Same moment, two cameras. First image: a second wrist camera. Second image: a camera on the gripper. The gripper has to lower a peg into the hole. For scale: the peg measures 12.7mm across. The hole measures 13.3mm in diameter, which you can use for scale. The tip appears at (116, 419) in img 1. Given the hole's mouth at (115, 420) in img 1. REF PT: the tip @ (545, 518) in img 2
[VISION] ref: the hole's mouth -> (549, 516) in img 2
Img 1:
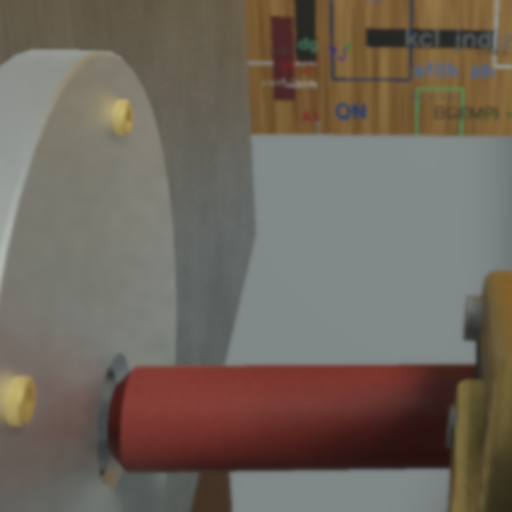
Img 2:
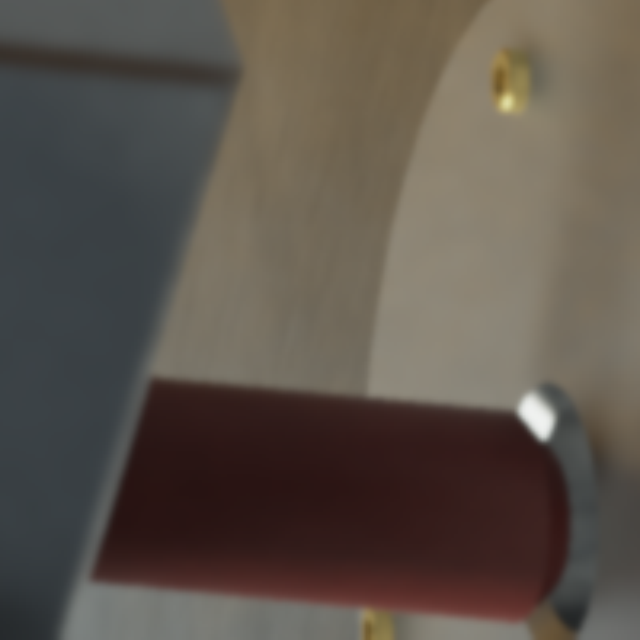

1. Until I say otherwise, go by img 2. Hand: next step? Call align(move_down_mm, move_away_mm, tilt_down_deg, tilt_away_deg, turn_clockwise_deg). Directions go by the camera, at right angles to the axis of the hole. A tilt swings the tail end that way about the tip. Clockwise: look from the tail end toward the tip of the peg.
align(-0.1, -0.2, 0, 0, 0)
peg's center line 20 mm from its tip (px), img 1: (282, 417)
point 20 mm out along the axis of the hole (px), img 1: (280, 418)
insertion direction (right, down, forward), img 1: [-1.00, -0.01, -0.09]
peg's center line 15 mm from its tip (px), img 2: (301, 495)
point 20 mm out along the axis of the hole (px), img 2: (223, 487)
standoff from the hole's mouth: 0 mm
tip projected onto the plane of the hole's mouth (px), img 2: (548, 518)
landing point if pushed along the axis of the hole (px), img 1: (115, 419)
